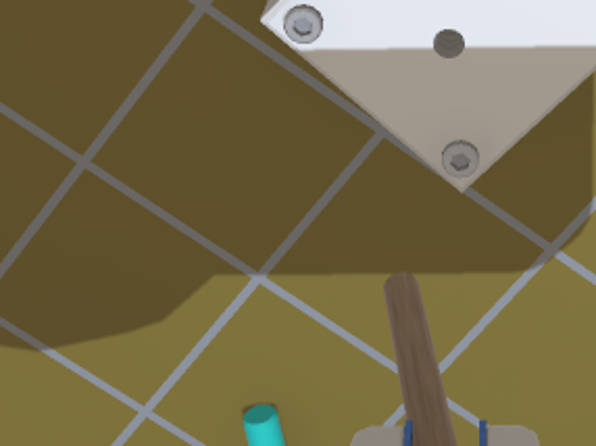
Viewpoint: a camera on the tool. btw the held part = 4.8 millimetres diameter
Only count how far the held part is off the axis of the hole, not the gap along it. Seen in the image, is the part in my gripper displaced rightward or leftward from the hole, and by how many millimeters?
Leftward, 4 mm
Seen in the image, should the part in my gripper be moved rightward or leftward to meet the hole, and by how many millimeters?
Rightward, 4 mm
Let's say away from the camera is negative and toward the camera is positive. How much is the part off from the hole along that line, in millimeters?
-10 mm
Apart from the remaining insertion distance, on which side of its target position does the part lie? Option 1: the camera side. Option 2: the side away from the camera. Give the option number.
2
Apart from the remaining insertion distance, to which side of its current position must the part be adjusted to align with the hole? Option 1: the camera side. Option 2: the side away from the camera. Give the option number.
1
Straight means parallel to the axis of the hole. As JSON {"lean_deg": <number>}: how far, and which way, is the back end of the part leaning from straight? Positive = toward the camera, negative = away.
{"lean_deg": 8}
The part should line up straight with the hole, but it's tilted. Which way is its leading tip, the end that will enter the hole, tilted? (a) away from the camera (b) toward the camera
a
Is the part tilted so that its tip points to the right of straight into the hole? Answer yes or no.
no
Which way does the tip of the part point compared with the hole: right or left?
Left
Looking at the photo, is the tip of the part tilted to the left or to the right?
To the left.
